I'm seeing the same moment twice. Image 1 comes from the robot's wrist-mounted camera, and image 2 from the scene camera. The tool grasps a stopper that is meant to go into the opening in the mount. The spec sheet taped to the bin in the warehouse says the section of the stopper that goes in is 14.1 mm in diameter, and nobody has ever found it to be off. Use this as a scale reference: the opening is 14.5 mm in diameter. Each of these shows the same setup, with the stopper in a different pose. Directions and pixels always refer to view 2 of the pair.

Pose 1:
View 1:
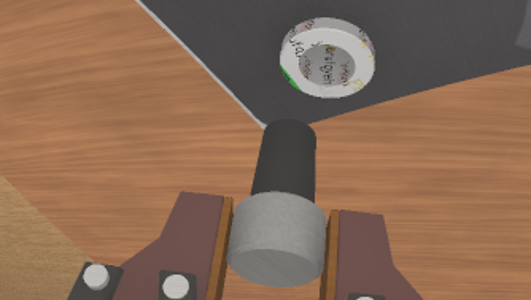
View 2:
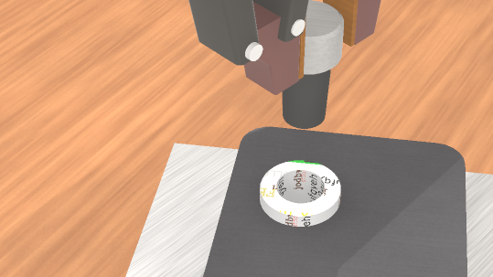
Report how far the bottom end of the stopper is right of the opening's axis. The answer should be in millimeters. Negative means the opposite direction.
0

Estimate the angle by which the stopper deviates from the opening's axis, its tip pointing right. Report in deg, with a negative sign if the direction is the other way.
0

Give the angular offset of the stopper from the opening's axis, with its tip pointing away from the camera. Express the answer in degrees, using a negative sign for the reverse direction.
2

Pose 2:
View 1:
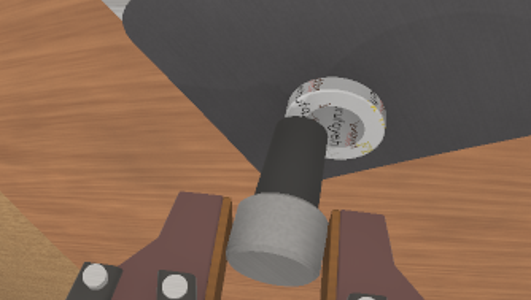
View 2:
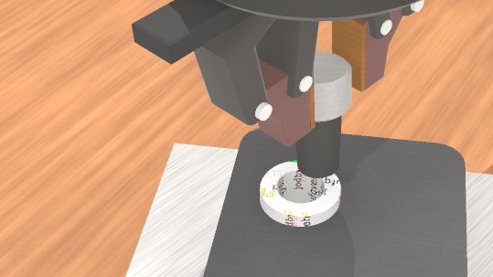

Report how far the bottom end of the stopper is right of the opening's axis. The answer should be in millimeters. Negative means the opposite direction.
5

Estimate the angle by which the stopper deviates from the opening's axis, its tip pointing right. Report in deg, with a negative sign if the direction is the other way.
3

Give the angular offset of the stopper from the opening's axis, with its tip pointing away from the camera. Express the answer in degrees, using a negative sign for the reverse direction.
-4

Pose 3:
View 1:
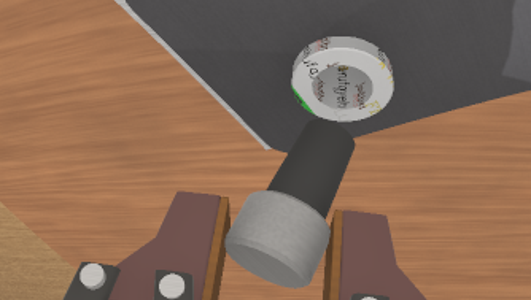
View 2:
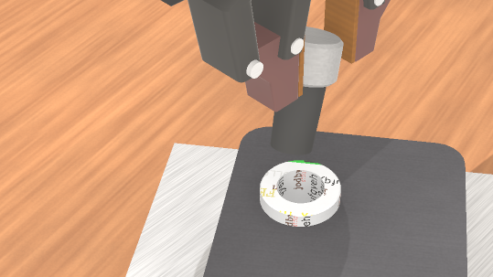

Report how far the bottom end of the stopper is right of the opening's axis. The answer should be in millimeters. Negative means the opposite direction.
-3

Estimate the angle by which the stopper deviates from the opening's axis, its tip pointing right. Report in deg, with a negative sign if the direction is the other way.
-7

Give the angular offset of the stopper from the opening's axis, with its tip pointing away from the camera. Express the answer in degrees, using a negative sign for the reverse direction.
-19
